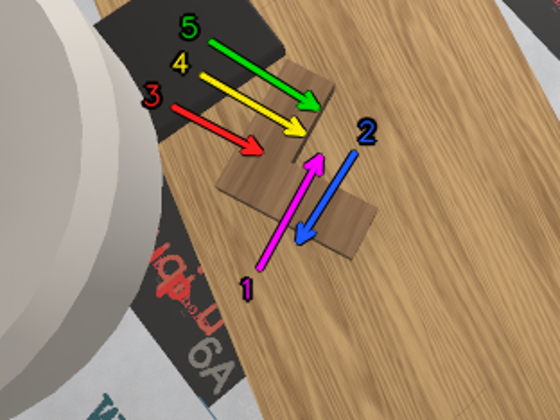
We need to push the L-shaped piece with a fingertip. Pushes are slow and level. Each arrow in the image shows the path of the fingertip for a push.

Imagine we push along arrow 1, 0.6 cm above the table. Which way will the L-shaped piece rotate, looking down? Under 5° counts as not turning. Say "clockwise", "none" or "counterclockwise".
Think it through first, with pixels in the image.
The push goes from [259, 268] to [319, 157].
In the image, it goes mostly up.
The center of mass is at [294, 166].
The push's line passes right of the center of mass.
Pushing up, right of the center of mass, turns it counterclockwise.
Answer: counterclockwise
